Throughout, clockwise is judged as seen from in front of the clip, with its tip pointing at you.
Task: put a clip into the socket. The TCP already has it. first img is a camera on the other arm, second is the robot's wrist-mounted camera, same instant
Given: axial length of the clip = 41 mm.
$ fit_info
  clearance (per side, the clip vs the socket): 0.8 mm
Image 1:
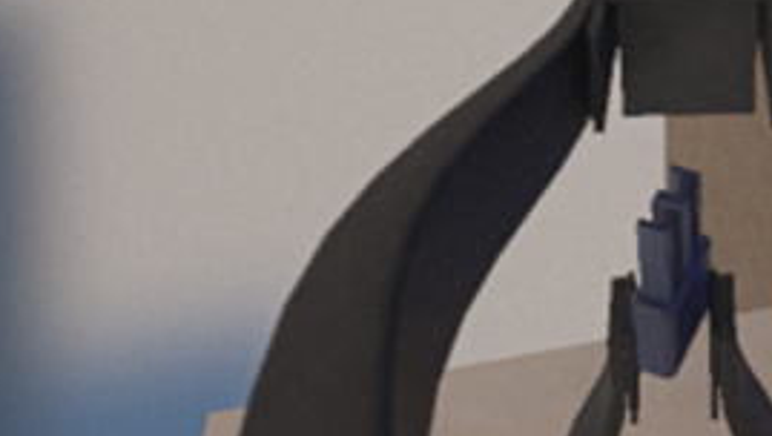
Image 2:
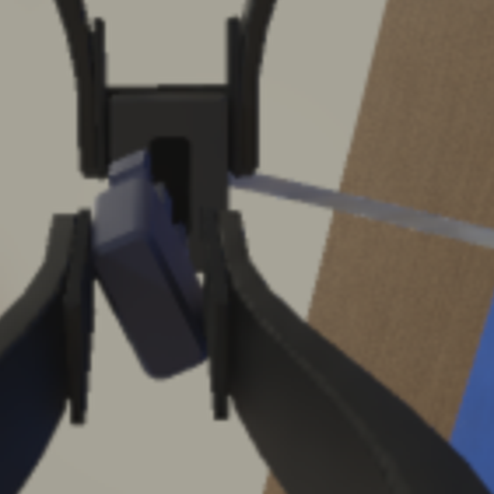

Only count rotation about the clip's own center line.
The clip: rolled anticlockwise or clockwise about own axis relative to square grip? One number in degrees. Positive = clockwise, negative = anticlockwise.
+24
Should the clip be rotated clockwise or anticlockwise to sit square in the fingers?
Anticlockwise
